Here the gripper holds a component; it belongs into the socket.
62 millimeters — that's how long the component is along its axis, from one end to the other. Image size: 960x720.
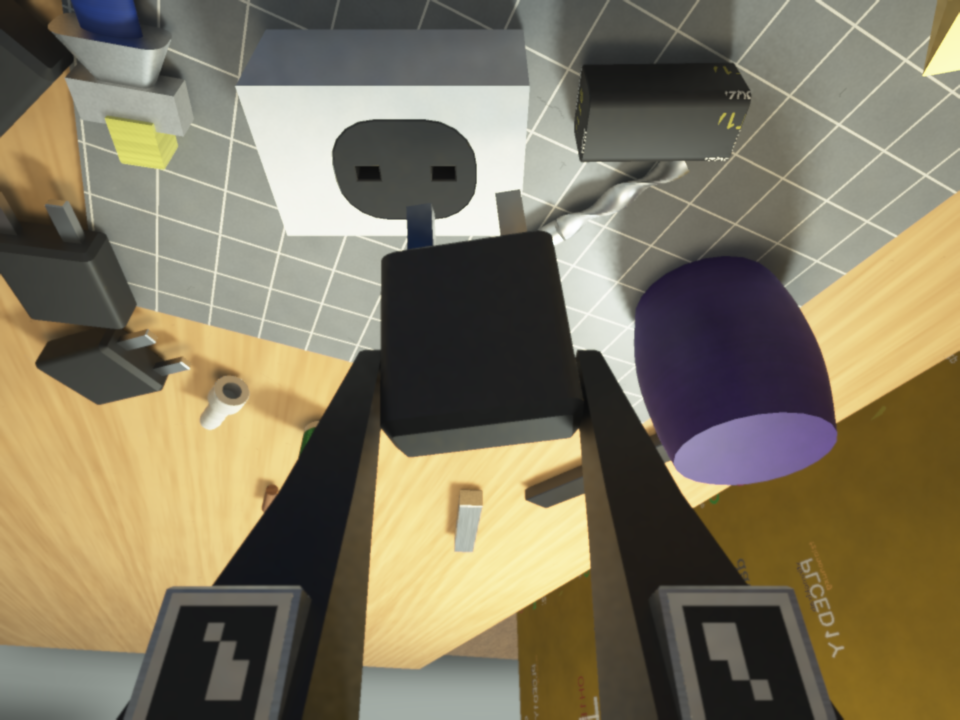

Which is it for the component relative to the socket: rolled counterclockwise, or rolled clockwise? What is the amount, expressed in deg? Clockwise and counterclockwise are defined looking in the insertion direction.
counterclockwise, 8 deg
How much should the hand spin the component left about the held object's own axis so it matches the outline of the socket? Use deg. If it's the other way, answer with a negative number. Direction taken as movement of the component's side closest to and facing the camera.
-8
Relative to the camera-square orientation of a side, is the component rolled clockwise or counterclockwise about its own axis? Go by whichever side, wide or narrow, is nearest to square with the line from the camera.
counterclockwise
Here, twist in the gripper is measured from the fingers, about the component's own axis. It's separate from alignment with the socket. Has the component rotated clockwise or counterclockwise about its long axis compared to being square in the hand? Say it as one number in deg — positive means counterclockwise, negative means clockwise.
7
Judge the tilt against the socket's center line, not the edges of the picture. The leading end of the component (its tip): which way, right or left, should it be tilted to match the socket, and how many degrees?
Right, 6°
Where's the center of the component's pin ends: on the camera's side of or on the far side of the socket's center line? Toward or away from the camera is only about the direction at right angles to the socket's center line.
camera's side
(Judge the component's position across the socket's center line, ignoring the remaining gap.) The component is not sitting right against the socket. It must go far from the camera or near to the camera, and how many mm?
Far from the camera, by 12 mm.
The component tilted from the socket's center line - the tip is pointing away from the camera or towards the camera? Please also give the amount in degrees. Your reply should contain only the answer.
towards, 8 deg
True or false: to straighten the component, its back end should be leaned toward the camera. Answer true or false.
true
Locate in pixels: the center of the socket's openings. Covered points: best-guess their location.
[405, 173]
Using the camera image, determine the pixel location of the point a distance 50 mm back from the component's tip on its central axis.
[480, 382]
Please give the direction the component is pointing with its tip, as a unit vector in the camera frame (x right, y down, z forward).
[-0.08, -0.87, 0.48]
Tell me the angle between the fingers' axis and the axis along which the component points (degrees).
10 deg
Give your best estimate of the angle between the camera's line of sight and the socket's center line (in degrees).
35 deg
